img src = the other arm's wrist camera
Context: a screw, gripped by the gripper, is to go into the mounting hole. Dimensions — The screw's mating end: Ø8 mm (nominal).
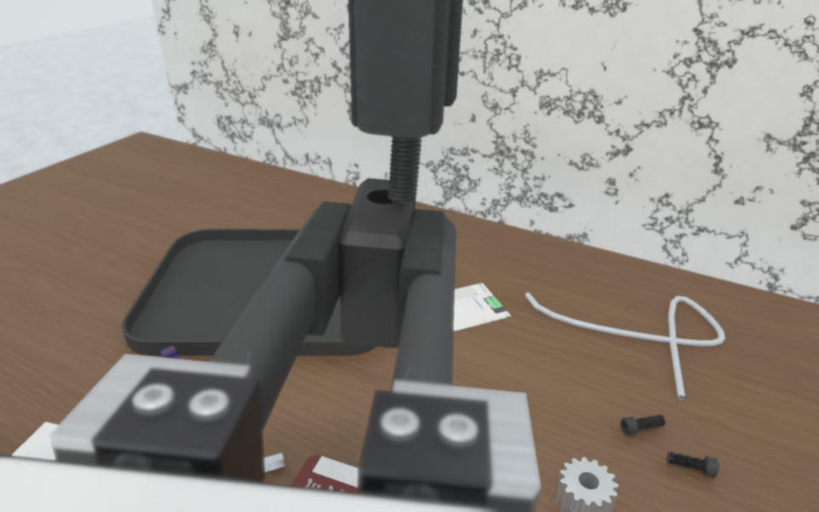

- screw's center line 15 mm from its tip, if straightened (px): (404, 145)
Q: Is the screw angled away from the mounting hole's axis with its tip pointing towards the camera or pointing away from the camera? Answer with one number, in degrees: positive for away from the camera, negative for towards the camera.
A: 1
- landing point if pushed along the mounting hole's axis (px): (402, 199)
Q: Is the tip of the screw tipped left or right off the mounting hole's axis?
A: left
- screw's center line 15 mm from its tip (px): (406, 146)
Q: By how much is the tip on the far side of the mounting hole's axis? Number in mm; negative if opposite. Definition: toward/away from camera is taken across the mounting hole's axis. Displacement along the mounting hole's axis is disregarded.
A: -1.2
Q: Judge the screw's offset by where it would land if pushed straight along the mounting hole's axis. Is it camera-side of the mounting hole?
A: Yes.
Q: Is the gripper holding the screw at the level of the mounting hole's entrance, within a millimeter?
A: yes
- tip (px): (402, 197)
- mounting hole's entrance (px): (382, 196)
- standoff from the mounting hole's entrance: 0.5 mm
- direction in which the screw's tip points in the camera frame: [-0.07, 0.83, 0.55]
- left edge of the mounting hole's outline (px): (366, 196)
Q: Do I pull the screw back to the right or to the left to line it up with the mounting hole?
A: left
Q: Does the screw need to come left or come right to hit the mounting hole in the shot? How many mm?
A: Left, 5.3 mm
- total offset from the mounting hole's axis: 5.4 mm
